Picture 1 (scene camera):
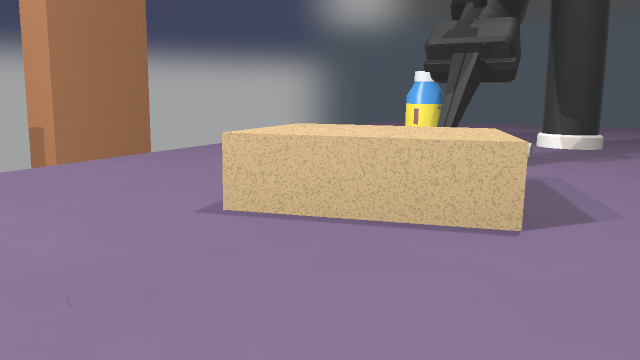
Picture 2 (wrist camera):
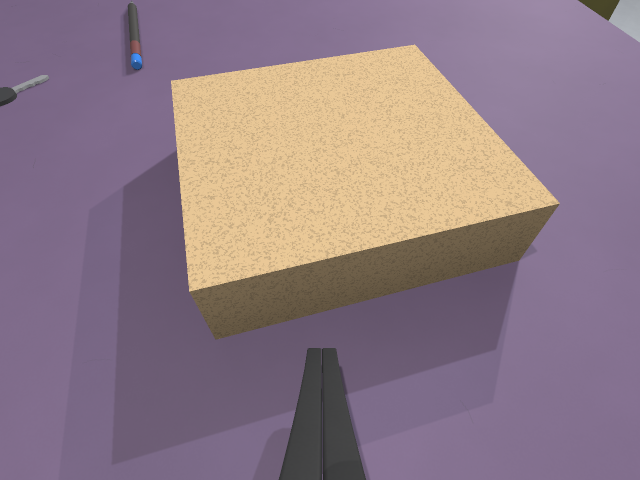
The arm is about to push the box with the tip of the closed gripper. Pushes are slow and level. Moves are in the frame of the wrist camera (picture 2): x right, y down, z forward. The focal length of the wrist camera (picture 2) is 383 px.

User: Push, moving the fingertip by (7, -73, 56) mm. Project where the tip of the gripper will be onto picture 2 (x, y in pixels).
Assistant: (334, 186)

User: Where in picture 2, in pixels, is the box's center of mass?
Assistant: (333, 164)

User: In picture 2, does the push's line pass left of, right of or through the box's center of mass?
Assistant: Through it

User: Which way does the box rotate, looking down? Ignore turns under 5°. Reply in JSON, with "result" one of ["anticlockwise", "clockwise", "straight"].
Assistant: {"result": "straight"}
